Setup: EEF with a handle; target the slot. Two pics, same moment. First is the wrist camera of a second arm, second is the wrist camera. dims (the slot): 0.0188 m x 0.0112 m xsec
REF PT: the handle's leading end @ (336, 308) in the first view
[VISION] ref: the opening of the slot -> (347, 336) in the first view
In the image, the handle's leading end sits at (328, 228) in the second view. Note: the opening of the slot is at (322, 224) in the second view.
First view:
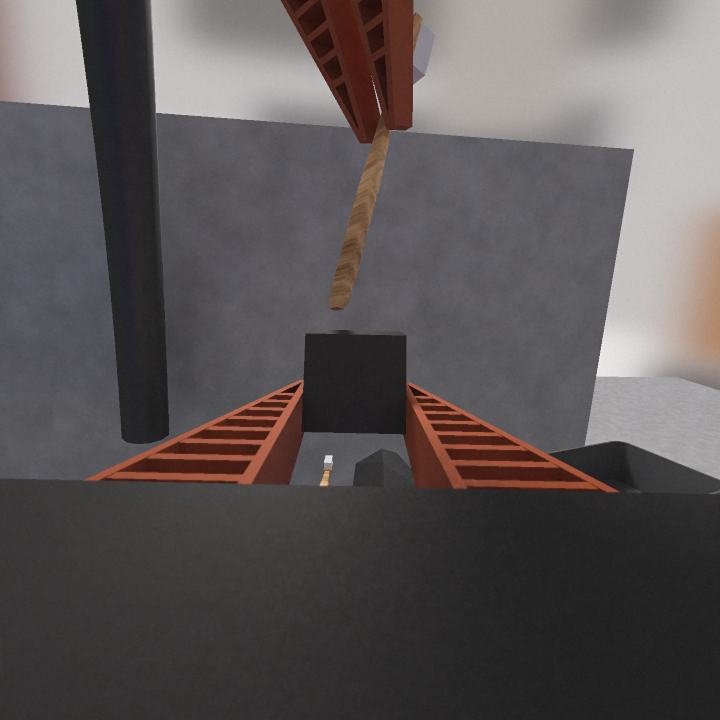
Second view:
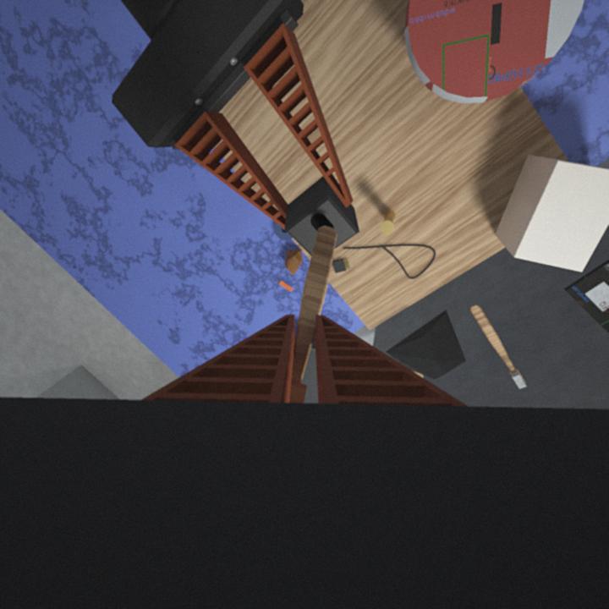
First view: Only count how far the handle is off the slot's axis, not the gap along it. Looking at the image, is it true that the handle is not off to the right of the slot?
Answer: Yes
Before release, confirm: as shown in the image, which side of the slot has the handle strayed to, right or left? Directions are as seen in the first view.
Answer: Left
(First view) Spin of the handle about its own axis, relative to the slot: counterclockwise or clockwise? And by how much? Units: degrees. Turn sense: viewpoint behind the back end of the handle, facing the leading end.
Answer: Counterclockwise, 33°
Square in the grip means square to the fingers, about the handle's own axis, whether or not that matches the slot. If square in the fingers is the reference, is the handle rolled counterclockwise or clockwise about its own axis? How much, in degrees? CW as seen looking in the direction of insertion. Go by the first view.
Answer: Clockwise, 15°
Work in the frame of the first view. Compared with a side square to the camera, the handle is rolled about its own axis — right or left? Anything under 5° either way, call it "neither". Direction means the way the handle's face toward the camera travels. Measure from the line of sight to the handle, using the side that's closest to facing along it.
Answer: Right
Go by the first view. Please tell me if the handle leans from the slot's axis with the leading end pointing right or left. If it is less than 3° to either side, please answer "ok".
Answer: Left
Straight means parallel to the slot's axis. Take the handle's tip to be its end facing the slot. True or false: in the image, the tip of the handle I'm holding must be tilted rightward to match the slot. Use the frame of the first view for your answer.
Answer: True
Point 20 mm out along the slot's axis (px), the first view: (348, 288)
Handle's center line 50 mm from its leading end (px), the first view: (365, 198)
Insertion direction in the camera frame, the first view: [-0.02, 0.99, -0.14]
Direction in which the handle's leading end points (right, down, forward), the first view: [-0.24, 0.96, -0.13]
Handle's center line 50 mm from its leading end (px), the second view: (316, 283)
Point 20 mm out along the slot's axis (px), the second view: (323, 240)
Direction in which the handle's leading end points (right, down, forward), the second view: [0.18, -0.74, 0.64]
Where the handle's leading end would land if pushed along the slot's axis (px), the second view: (327, 220)
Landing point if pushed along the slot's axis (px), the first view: (335, 335)
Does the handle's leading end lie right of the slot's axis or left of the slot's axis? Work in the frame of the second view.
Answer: Right
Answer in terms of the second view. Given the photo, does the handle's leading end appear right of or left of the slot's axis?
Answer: Right
